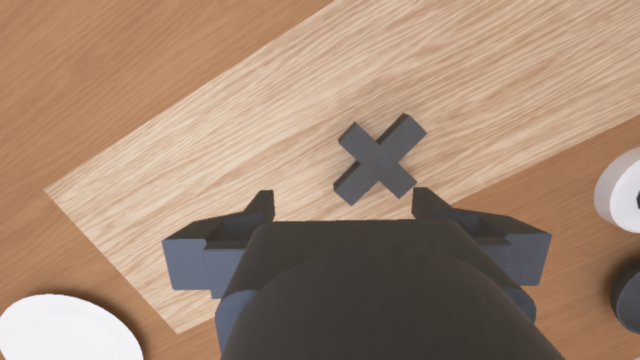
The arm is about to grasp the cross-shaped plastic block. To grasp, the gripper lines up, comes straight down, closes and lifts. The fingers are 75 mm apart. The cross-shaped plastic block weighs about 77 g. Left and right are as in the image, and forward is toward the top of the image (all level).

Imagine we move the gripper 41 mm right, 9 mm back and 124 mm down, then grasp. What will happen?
It's held firmly, and lifts cleanly.
